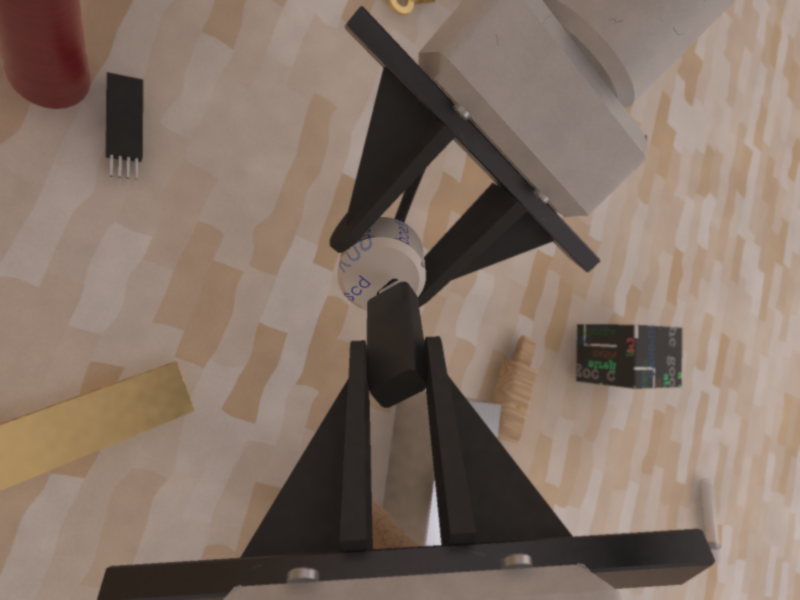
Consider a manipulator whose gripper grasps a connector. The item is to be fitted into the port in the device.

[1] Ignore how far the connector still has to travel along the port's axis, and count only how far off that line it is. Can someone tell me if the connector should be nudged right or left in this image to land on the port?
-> It should be nudged left.
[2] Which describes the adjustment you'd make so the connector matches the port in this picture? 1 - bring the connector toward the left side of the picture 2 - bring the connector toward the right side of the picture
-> 1
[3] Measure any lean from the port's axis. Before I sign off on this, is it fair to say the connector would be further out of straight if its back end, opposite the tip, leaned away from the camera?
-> No
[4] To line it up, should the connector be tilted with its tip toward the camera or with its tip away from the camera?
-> Tilt it 3° with its tip toward the camera.
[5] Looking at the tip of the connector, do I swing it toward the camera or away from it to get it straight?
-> Toward
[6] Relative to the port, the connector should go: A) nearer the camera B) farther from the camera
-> B
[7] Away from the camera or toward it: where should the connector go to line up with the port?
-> Away from it
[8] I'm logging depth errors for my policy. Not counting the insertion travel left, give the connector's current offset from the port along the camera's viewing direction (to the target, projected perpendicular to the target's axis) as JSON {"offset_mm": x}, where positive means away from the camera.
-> {"offset_mm": -1.4}
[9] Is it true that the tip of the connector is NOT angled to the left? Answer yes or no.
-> no
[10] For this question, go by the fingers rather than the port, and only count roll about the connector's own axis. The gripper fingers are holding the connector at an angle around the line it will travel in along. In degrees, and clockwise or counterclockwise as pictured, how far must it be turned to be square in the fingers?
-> 30 degrees, clockwise
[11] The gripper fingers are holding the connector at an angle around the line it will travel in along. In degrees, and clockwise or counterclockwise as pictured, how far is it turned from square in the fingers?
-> 30 degrees, counterclockwise
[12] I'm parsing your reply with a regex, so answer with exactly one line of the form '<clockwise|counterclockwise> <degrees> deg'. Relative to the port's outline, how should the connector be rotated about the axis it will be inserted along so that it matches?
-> counterclockwise 14 deg
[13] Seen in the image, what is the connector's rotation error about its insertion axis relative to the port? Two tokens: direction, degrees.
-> clockwise 14
